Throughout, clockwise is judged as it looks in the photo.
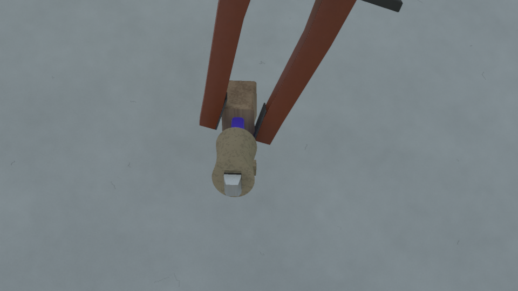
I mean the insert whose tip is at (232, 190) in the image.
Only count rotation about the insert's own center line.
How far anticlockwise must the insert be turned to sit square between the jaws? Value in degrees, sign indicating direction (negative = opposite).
-19
